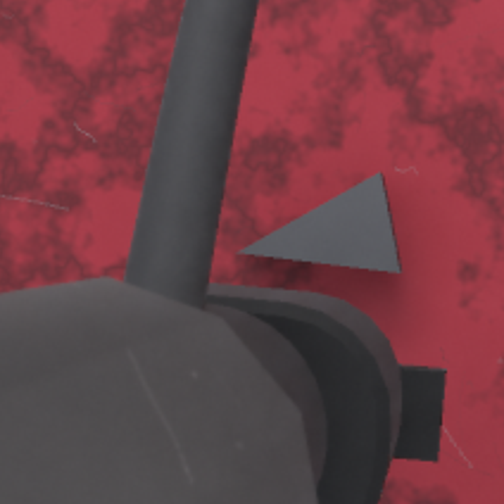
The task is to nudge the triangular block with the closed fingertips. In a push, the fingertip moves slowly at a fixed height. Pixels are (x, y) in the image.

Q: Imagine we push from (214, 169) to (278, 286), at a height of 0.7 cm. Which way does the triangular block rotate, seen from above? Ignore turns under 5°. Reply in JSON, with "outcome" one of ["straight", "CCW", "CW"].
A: {"outcome": "CCW"}
